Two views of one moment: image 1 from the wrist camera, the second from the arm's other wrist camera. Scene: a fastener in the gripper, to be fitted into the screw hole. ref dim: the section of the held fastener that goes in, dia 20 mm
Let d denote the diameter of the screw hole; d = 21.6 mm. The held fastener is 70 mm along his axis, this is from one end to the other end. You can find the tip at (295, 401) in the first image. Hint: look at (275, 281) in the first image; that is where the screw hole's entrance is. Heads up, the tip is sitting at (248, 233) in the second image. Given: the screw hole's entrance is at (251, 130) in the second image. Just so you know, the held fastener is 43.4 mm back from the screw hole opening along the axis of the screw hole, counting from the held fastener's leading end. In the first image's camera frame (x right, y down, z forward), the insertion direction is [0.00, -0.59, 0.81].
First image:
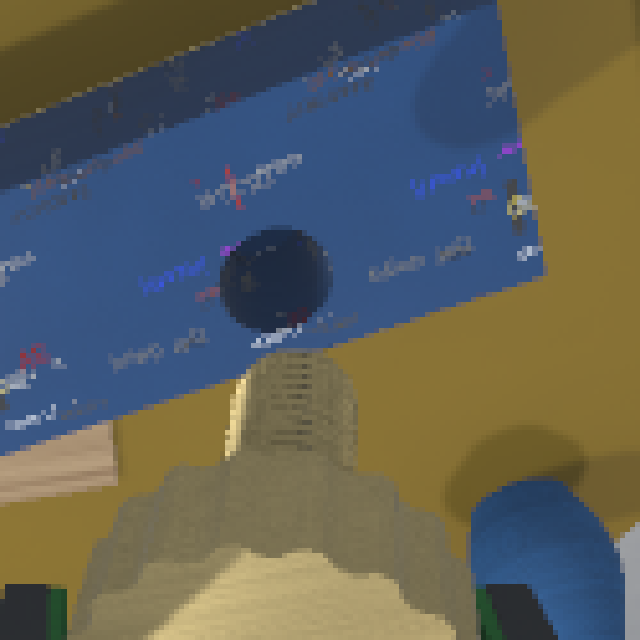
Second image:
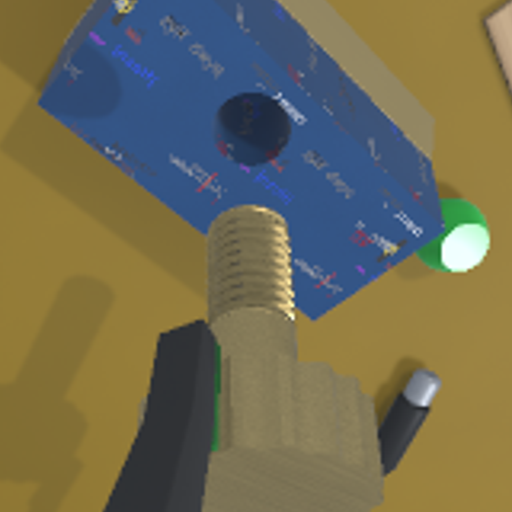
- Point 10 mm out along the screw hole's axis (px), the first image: (282, 305)
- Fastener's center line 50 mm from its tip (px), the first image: (275, 602)
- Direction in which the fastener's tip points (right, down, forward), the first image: [0.19, -0.57, 0.80]
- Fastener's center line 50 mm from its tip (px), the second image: (254, 413)
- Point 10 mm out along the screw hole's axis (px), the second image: (249, 149)
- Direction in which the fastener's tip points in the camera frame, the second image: [0.01, -0.87, 0.50]
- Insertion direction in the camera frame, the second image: [0.09, -0.76, 0.64]
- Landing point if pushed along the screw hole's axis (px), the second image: (254, 138)
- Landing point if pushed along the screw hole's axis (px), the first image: (262, 280)

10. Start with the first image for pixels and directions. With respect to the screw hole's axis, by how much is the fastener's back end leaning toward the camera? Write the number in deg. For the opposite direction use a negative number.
4

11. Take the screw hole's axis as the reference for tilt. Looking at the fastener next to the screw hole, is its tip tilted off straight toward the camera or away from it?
Its tip is tilted off away from the camera.

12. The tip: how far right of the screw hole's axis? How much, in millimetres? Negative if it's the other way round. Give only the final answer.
-2.3

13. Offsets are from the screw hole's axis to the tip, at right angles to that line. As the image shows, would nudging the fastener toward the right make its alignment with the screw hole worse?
No

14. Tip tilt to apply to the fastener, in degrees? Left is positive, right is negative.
+10°

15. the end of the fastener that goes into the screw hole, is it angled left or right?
right

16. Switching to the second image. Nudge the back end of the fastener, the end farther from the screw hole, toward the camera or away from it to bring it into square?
Toward the camera

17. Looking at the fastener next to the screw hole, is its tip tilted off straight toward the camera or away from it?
Its tip is tilted off toward the camera.

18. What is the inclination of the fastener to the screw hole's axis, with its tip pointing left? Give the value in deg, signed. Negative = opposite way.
4

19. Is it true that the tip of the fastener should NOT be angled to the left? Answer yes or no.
yes
